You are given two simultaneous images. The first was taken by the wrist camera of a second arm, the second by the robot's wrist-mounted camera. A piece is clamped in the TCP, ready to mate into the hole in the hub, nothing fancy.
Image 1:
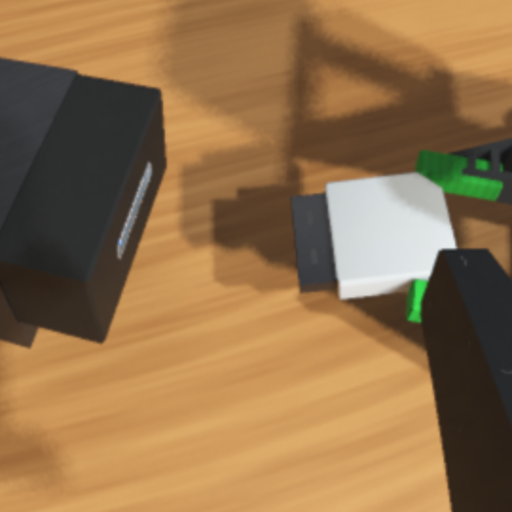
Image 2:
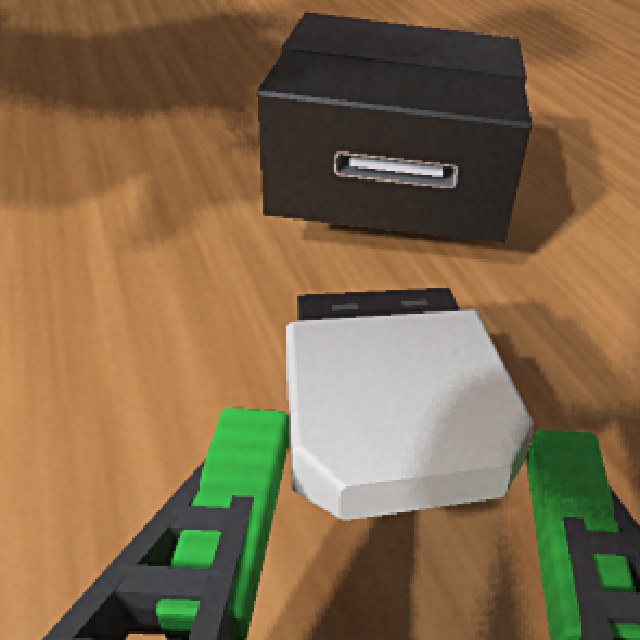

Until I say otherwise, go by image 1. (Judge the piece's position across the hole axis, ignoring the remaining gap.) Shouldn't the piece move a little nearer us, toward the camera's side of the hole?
Yes
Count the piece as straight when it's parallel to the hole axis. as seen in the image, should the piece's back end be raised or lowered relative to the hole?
it should be lowered.
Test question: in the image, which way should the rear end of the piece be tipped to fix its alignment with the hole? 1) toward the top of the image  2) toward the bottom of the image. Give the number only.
2
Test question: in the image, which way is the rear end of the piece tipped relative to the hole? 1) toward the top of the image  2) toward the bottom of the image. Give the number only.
1
